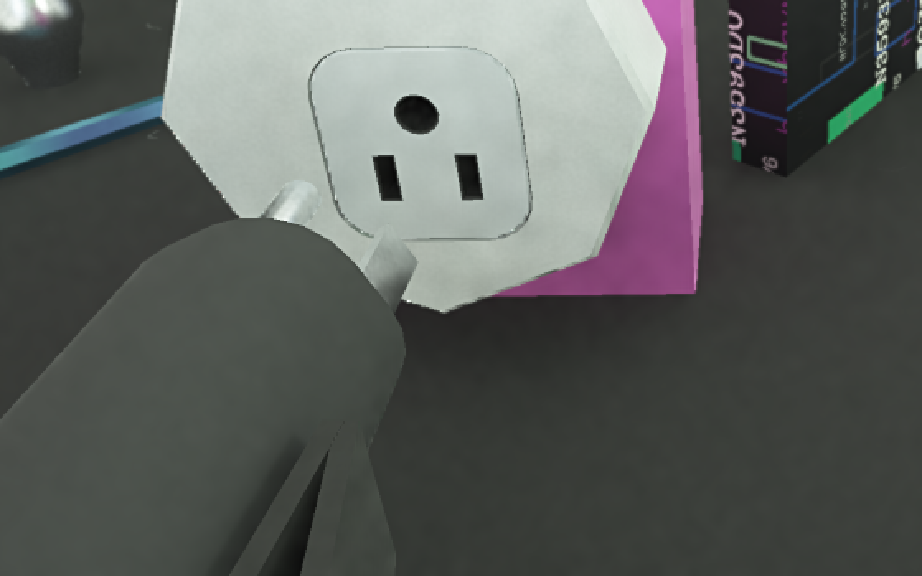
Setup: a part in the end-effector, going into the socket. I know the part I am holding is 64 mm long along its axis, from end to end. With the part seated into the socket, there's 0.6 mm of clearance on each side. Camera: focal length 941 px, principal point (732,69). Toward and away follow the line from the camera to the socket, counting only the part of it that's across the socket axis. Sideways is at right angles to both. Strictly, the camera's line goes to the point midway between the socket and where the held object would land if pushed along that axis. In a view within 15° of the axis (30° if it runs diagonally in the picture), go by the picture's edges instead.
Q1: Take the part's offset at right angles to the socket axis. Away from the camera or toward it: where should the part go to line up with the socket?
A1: Away from it
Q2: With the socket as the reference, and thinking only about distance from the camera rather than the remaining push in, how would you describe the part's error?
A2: Closer to the camera than the target
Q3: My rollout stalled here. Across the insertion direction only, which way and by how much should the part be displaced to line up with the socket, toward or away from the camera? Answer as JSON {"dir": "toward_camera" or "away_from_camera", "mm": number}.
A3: {"dir": "away_from_camera", "mm": 3}
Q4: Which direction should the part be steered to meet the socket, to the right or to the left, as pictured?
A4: It should be steered to the right.
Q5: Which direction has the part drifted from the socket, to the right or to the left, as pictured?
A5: It has drifted to the left.
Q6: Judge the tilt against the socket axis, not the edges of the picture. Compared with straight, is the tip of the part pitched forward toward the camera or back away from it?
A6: The tip is pitched back away from the camera.
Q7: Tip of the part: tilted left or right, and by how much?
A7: Left by 2°
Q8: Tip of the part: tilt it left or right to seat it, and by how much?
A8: Right by 2°
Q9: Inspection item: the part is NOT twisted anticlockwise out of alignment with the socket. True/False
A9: False
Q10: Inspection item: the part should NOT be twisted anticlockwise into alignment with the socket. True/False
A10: True
